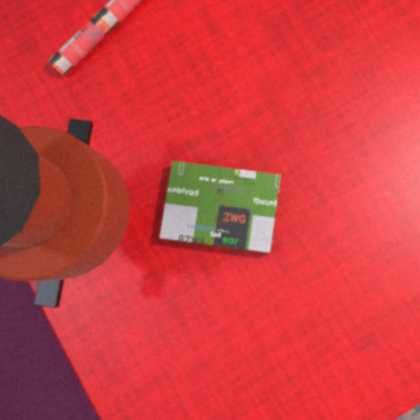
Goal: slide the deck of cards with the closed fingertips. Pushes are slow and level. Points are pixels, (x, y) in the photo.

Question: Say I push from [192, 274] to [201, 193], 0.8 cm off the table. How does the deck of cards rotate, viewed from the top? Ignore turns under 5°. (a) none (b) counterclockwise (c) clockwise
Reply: c
